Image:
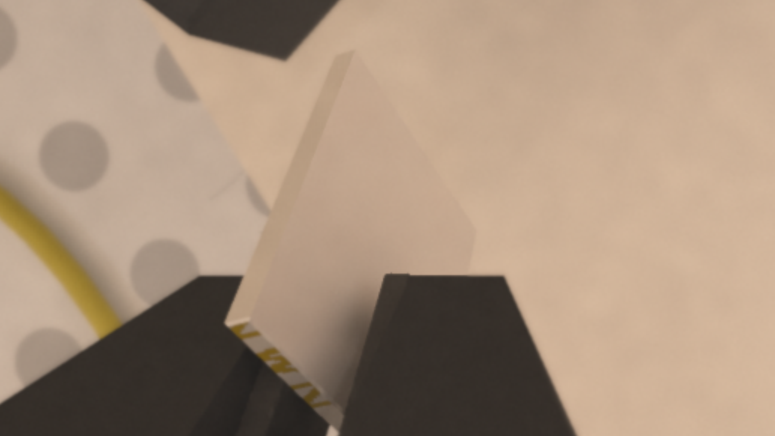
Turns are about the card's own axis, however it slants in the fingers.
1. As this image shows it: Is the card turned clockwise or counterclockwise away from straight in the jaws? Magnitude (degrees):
Counterclockwise, 18°
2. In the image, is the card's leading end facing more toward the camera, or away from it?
Away
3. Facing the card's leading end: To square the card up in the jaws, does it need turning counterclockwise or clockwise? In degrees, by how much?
Counterclockwise, 18°
